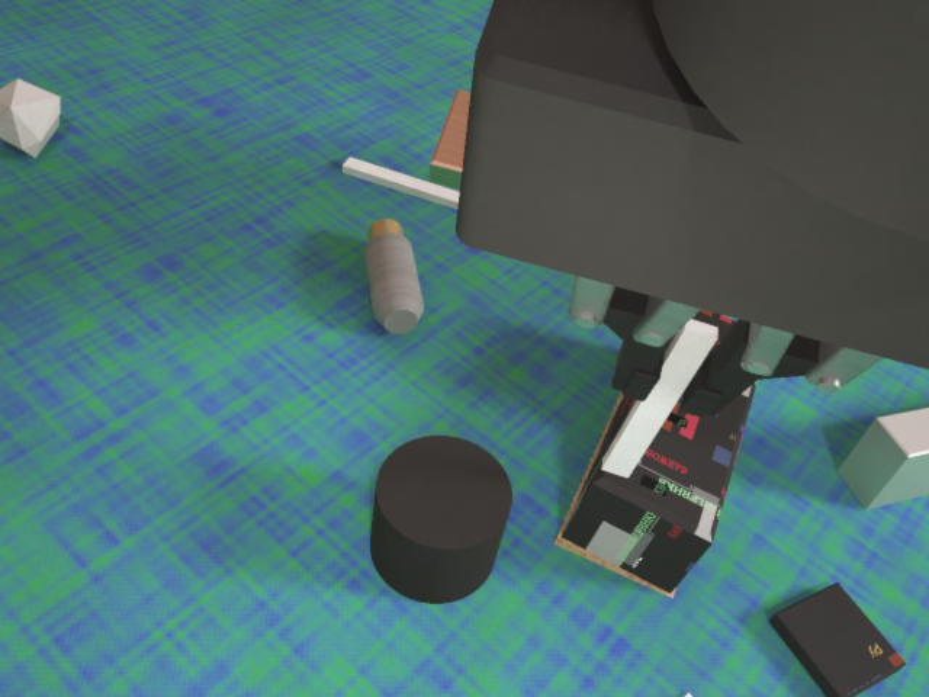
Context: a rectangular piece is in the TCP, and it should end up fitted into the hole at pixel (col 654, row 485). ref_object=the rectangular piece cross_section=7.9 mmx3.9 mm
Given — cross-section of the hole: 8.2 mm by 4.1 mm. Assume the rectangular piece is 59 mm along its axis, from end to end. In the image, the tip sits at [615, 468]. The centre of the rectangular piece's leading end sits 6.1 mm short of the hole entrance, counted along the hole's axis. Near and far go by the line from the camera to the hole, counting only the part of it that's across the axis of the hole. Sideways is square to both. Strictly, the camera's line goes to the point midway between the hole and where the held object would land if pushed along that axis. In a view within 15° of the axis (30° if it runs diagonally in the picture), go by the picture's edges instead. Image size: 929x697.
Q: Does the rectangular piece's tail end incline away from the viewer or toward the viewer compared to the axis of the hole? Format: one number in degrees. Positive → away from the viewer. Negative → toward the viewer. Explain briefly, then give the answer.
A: Tip at [615, 468]
50 mm back along its center line: [686, 352]
If it were straight, that would be at [685, 352]
The difference has a component of 0.1 px away from the viewer
At about 2.7 px/mm, that's 0.1 / 2.7 = 0.0 mm
Its tail end leans asin(0.0 / 50) = 0° that way
=> 0
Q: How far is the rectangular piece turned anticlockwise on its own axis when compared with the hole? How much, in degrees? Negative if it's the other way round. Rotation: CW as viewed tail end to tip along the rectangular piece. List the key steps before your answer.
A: Across its tip, its midline runs from [602, 464] to [628, 472]
Matched to the hole, that would run from [602, 462] to [628, 474]
So it's rolled about 12° anticlockwise
=> 12
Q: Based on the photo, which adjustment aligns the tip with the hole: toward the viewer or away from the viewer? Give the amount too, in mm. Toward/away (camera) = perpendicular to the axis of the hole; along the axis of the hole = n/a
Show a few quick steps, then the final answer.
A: Tip at [615, 468], hole at [654, 485]
Gap along the axis ≈ 6.1 mm
Pushed straight in, it lands at [608, 480]
Its miss has a component of 21.0 px toward the viewer
Scale that way ≈ 2.61 px/mm
Offset = 21.0 / 2.61 = 8.0 mm
=> away, 8.0 mm
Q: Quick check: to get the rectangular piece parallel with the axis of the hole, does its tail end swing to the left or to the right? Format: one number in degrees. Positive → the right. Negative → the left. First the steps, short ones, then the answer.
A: Tip at [615, 468]
50 mm back along its center line: [686, 352]
If it were straight, that would be at [685, 352]
The difference has a component of 1.4 px to the right
At about 4.23 px/mm, that's 1.4 / 4.23 = 0.3 mm
Its tail end leans asin(0.3 / 50) = 0° that way
=> 0
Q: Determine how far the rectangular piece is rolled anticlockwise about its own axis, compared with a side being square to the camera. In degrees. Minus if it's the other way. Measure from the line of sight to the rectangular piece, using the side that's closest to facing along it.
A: 19
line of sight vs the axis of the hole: 41°
